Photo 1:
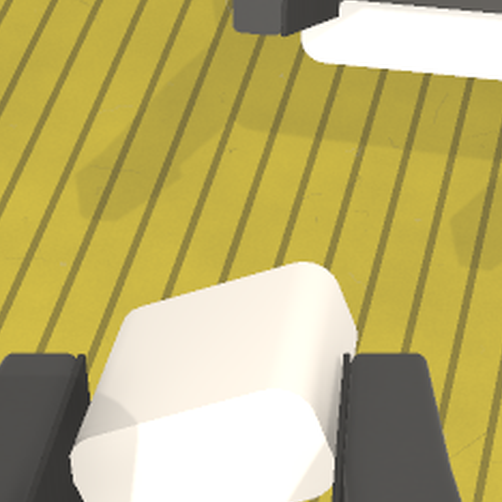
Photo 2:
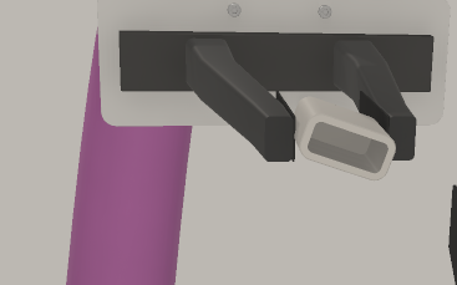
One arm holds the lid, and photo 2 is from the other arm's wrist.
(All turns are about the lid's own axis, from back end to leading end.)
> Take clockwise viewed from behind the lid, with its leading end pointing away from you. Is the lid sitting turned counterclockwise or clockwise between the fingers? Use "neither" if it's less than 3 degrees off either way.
counterclockwise
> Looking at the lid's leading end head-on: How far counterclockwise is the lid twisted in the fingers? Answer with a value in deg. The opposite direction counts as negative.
-19
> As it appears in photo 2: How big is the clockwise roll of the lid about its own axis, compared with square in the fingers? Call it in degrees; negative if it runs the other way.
19
